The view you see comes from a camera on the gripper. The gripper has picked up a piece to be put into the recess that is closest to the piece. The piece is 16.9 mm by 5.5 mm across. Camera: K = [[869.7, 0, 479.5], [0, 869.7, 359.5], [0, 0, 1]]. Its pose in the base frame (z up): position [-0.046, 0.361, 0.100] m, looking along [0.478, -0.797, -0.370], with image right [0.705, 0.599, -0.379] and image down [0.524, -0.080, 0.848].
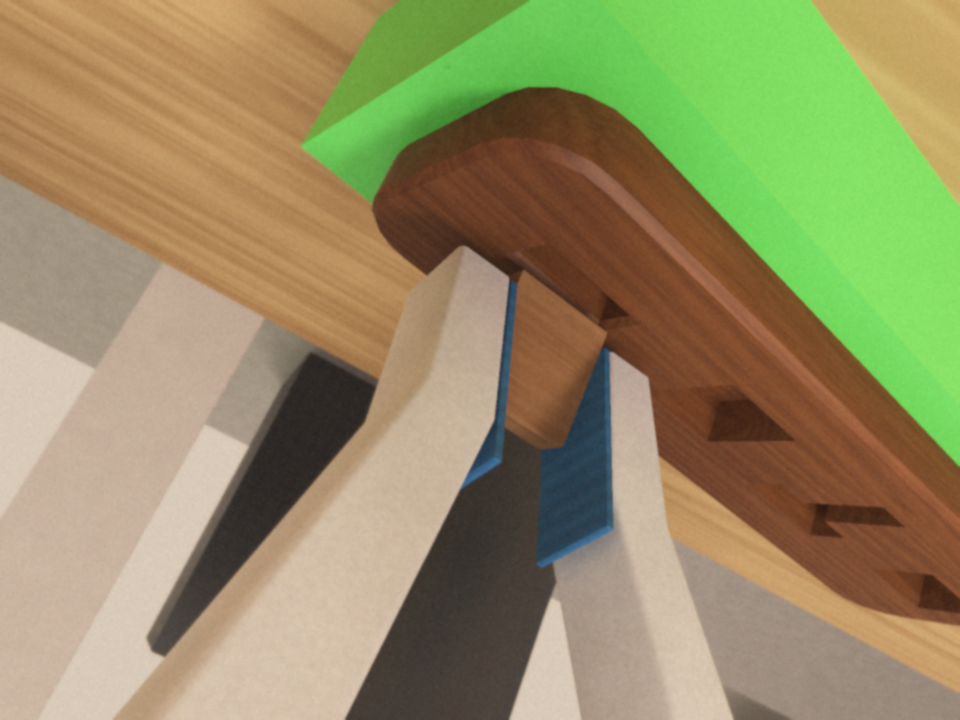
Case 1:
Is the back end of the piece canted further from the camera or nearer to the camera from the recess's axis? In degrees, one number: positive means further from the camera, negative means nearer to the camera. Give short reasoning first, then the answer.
Leading end at (556, 302)
20 mm back along its center line: (506, 421)
If it were straight, that would be at (506, 421)
The difference has a component of 0.0 px further from the camera
At about 2.31 px/mm, that's 0.0 / 2.31 = 0.0 mm
Its back end leans asin(0.0 / 20) = 0° that way
Answer: 0

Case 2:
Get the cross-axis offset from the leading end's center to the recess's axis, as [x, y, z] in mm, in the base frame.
[0.0, 2.8, 0.0]

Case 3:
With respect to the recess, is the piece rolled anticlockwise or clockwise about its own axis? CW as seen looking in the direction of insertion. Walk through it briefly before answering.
Across its leading end, its midline runs from (516, 272) to (594, 330)
Matched to the recess, that would run from (519, 272) to (591, 331)
So it's rolled about 5° anticlockwise
Answer: Anticlockwise

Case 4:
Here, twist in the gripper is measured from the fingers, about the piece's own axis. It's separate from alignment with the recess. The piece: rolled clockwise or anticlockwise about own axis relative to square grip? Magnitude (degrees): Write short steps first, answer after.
Across its leading end, its midline runs from (516, 272) to (594, 330)
Square in the fingers, that would run from (516, 272) to (594, 330)
So it's rolled about 0°
Answer: 0 degrees

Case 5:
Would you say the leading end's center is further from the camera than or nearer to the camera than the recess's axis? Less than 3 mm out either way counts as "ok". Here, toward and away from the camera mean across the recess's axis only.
ok

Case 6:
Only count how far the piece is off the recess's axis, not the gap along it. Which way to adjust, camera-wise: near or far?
Near.

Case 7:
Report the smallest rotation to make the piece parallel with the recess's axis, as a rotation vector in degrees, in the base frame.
[0, 0, 0]

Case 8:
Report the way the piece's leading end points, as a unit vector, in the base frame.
[0.00, 0.00, -1.00]
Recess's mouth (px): (573, 289)
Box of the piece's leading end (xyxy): [508, 269, 603, 333]
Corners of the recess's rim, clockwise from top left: (515, 257), (547, 248), (630, 321), (597, 326)
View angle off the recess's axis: 62 degrees
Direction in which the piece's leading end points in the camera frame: [0.38, -0.85, 0.37]
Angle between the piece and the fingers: 27 degrees
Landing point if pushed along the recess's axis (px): (560, 292)
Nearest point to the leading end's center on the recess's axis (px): (569, 300)
